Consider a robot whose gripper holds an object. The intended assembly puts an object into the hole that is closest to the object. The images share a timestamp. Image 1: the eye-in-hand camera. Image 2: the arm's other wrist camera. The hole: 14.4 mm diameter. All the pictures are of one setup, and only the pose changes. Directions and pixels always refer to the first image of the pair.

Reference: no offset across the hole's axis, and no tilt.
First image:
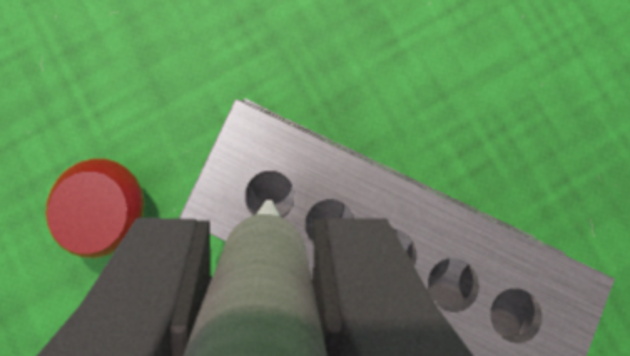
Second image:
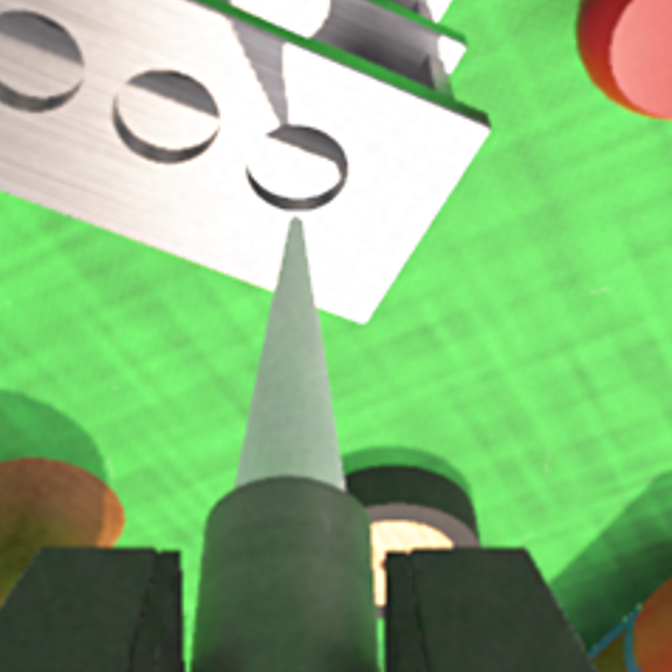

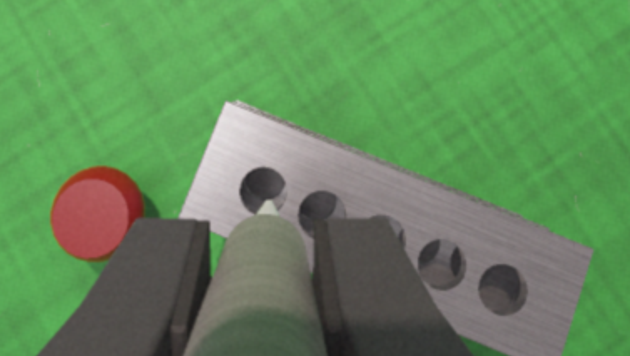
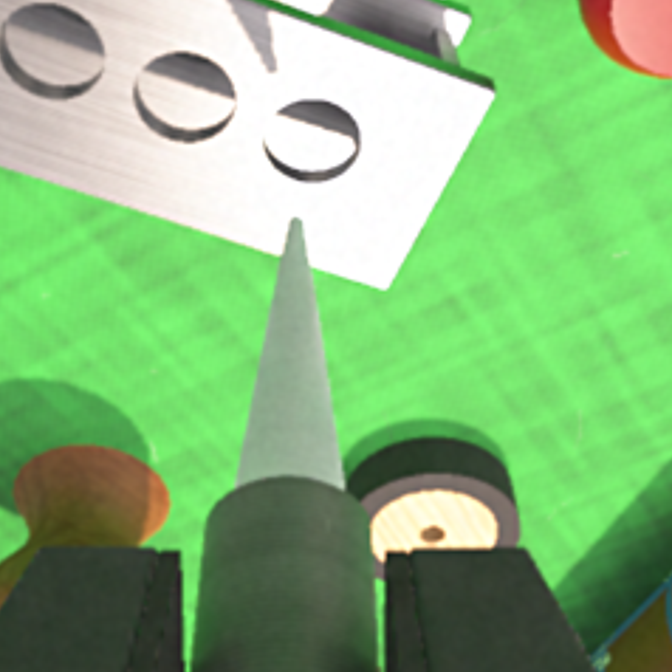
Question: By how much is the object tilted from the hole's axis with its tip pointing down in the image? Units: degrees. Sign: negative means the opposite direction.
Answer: 0

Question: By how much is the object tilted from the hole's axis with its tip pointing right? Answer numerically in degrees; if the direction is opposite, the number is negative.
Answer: 0

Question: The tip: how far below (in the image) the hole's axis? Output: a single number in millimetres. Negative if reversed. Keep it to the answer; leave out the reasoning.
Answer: 0

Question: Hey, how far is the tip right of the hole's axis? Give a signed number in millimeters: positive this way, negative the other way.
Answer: 2

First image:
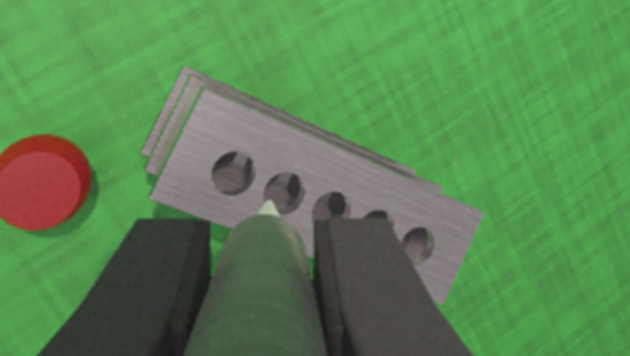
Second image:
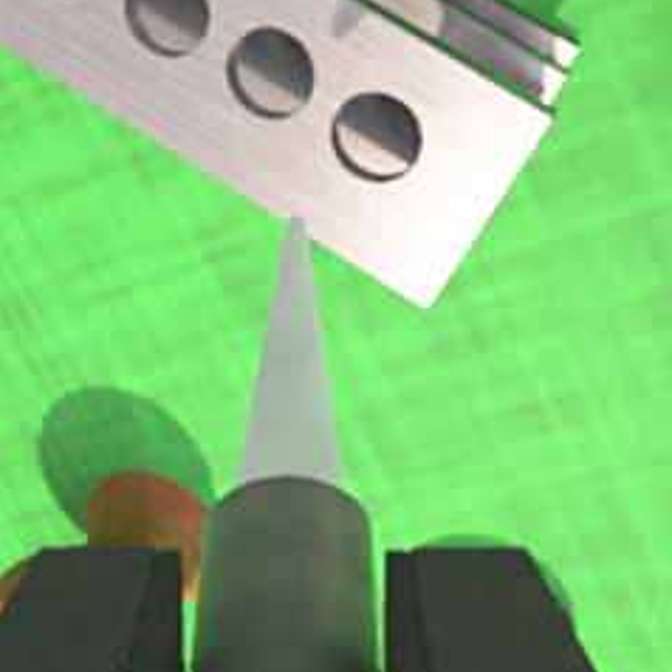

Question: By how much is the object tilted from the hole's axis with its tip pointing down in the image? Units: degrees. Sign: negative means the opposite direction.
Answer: 13

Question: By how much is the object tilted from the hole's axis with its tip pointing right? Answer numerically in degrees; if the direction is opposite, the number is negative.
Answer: 17

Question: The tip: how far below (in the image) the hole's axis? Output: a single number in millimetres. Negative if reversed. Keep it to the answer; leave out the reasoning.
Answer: -2

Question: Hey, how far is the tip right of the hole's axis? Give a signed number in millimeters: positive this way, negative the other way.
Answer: 3
